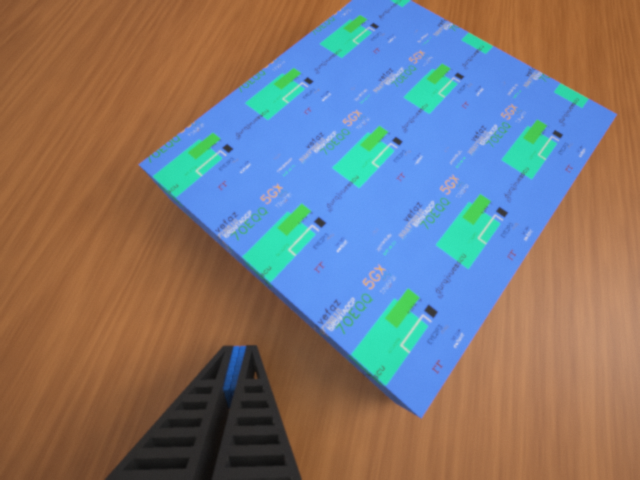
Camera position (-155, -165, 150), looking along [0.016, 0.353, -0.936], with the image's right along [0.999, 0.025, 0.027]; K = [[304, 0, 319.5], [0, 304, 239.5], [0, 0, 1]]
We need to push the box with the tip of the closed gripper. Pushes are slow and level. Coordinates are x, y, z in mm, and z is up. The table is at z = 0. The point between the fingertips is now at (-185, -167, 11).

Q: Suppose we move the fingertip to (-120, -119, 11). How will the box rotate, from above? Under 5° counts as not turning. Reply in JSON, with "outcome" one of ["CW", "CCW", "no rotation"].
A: {"outcome": "CCW"}

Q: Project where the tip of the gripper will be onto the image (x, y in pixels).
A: (386, 254)

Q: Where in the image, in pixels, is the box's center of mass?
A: (384, 159)

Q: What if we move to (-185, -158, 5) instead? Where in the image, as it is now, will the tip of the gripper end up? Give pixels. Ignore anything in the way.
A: (246, 335)

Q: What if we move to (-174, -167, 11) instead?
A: (267, 356)

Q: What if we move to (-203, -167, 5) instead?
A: (201, 354)

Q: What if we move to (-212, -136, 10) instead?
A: (191, 282)

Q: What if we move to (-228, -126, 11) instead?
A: (158, 260)
